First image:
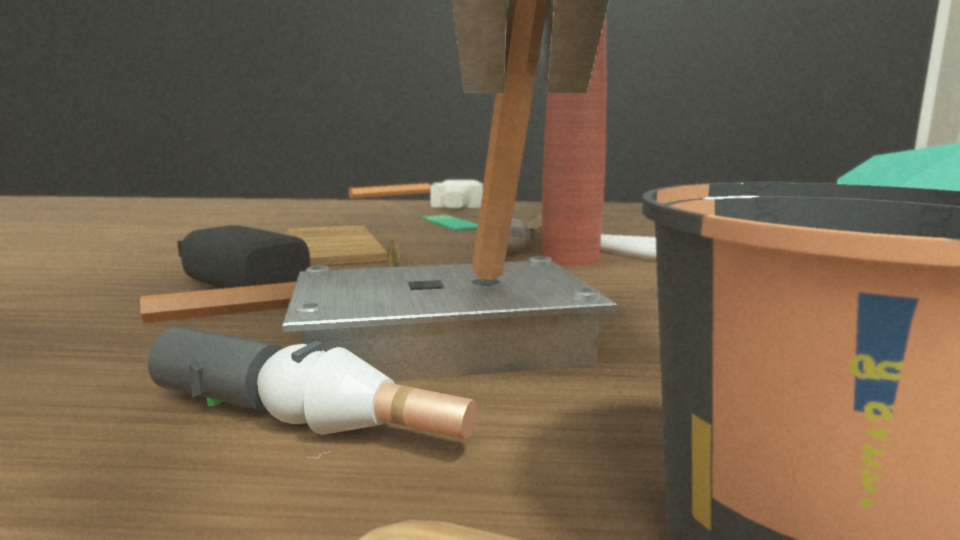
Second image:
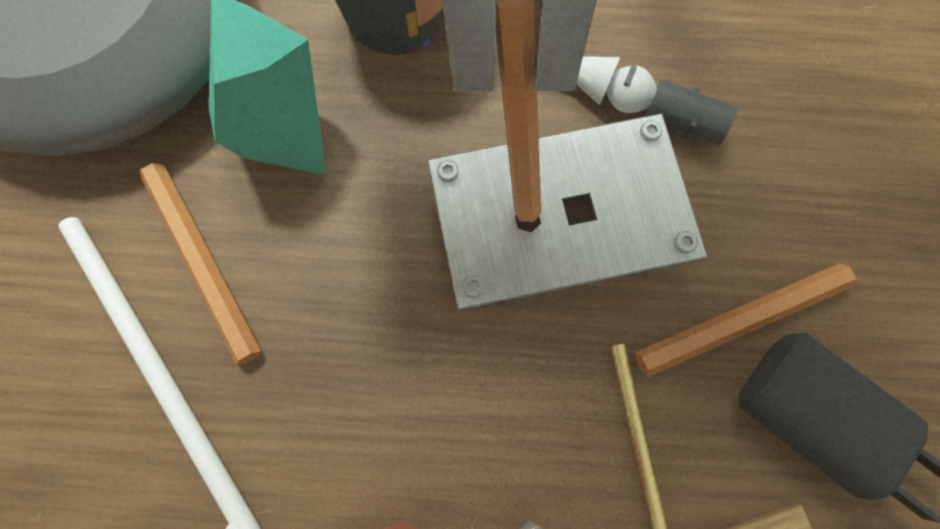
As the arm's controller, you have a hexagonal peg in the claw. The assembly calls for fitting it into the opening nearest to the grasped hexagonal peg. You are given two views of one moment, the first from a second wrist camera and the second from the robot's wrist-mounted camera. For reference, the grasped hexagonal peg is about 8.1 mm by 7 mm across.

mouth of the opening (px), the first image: (485, 281)
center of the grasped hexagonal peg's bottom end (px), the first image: (487, 272)
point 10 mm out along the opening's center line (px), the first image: (486, 244)
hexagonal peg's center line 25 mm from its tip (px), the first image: (500, 182)
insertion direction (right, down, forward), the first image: [0.00, 0.97, 0.23]
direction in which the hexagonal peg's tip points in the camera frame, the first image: [-0.12, 0.86, 0.50]
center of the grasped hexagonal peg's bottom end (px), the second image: (527, 211)
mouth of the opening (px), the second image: (527, 219)
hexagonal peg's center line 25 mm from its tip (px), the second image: (523, 154)
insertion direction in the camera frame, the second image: [0.00, 0.24, 0.97]
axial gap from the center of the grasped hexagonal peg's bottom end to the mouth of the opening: 3 mm
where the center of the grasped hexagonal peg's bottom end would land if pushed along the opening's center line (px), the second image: (526, 214)
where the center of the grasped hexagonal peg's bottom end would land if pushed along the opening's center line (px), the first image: (487, 283)
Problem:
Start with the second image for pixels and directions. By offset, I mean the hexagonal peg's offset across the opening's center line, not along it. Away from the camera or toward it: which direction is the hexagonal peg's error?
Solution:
Away from the camera.
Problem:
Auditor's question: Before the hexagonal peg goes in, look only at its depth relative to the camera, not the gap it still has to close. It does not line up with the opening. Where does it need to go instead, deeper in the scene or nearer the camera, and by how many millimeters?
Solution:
Nearer the camera, 1 mm
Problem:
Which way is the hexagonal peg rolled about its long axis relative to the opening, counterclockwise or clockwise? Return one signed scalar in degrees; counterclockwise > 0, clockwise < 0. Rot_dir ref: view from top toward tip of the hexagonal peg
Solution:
8
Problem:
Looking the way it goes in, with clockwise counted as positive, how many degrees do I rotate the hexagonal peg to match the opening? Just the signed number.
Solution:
+8
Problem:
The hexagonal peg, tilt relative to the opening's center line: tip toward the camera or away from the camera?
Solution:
toward
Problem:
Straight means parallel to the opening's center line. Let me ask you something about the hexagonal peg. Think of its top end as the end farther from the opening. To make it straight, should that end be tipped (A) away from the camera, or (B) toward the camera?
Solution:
B
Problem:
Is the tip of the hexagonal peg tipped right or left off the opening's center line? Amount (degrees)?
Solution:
11° right
